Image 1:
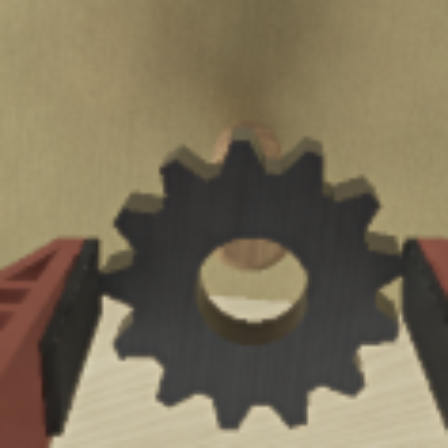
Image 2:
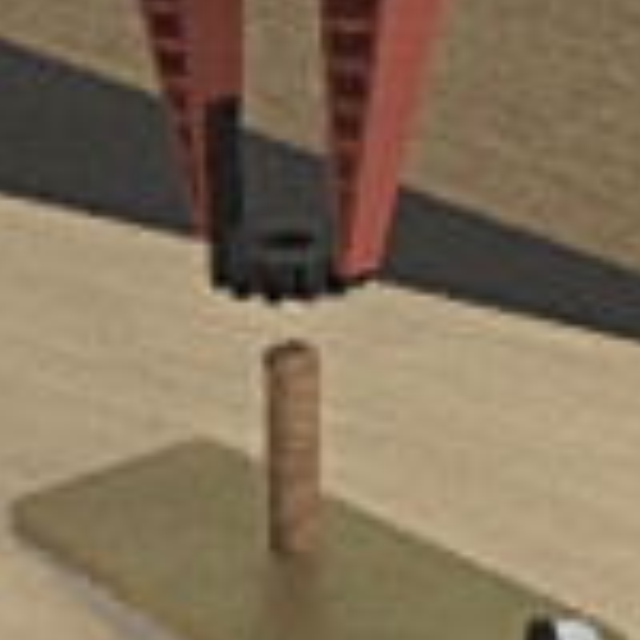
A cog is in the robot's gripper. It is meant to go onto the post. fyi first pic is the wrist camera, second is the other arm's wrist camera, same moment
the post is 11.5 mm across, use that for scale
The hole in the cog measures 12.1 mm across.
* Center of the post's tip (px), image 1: [250, 232]
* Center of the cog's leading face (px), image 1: [254, 270]
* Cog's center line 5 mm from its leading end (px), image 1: [252, 284]
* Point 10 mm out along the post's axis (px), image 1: [251, 256]
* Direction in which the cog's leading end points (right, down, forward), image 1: [0.04, -0.27, 0.96]
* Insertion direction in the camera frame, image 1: [0.00, -0.29, 0.96]
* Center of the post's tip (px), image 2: [290, 347]
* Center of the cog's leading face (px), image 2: [288, 277]
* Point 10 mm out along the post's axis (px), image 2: [289, 302]
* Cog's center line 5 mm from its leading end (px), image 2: [288, 254]
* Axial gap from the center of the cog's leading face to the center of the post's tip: 15 mm
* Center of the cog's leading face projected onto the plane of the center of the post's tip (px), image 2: [290, 347]
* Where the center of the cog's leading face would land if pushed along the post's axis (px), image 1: [252, 232]

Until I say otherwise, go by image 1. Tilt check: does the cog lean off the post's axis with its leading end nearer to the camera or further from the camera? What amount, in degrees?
1° further

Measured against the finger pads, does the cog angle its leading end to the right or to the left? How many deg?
2° right
